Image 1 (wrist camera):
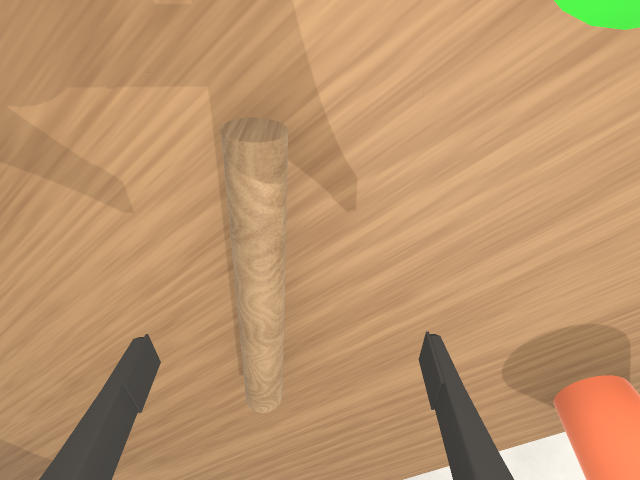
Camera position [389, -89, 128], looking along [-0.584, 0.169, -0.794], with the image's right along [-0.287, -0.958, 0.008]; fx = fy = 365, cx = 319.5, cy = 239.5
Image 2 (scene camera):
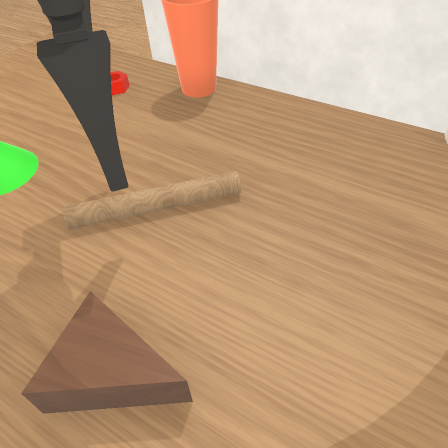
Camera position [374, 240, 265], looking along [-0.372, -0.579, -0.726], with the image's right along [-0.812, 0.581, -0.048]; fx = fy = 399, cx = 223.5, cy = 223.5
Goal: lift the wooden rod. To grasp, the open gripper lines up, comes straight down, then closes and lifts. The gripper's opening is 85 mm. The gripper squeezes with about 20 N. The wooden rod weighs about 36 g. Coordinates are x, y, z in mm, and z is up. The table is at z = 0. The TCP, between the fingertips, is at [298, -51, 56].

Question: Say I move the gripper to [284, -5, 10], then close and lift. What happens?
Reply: It's held firmly, and lifts cleanly.

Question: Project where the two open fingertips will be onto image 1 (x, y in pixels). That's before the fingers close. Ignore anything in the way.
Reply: [117, 299] and [301, 298]

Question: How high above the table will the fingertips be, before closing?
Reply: 10 mm

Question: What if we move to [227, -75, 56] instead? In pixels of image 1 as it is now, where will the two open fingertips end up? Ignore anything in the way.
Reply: [297, 437] and [499, 434]

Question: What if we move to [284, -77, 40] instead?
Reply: [253, 321] and [486, 318]

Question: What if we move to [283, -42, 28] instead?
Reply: [180, 316] and [388, 314]

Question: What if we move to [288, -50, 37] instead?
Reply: [183, 320] and [409, 318]

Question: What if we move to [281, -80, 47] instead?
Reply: [261, 341] and [502, 339]

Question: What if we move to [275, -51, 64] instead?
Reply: [184, 406] and [435, 404]

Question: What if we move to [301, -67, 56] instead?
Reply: [196, 333] and [472, 331]
